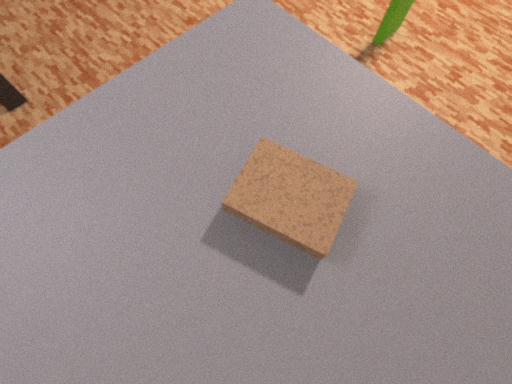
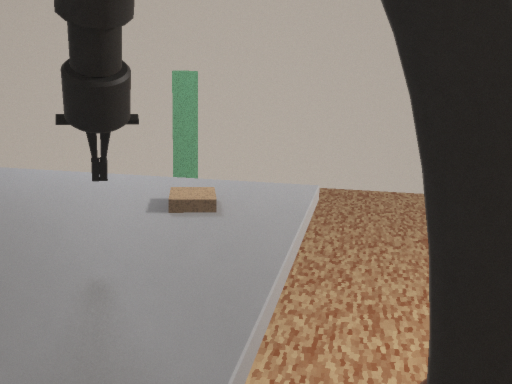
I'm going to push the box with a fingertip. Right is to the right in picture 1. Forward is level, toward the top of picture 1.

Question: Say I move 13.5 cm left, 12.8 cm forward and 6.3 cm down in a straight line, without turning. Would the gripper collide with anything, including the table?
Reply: No.
